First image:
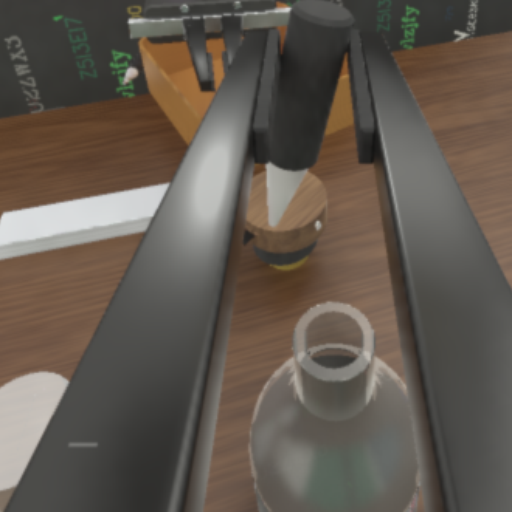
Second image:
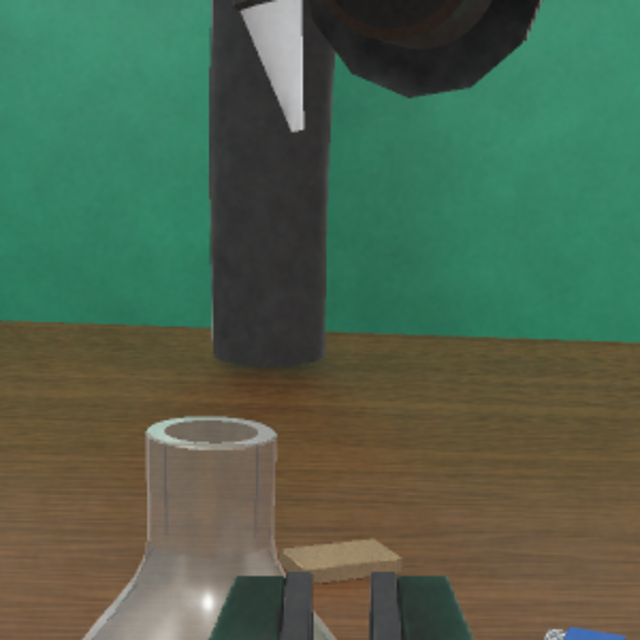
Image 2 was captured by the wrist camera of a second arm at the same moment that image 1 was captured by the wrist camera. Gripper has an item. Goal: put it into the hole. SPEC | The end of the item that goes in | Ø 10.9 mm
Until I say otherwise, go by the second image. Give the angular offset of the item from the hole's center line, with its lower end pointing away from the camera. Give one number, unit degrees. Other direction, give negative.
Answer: 0
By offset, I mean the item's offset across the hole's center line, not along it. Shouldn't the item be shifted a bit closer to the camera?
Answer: Yes
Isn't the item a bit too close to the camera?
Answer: No
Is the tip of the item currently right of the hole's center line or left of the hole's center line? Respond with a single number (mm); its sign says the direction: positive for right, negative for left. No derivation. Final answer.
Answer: 15.3
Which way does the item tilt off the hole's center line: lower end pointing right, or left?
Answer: right
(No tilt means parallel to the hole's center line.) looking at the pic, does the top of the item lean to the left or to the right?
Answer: left
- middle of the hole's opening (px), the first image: x=333, y=338
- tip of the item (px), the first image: x=273, y=223
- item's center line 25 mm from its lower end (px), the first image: x=292, y=140
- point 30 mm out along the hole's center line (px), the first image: x=332, y=272
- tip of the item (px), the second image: x=297, y=130
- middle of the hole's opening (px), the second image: x=211, y=431
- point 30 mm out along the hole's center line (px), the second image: x=211, y=272
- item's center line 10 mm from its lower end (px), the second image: x=285, y=70
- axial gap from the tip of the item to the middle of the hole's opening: 55.0 mm
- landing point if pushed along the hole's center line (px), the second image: x=289, y=432
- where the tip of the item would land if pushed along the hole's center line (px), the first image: x=285, y=355
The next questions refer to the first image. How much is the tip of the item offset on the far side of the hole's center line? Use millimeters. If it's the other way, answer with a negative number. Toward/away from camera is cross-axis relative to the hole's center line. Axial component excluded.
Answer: -4.1
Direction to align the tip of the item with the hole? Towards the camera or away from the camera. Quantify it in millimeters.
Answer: 4.1 mm away
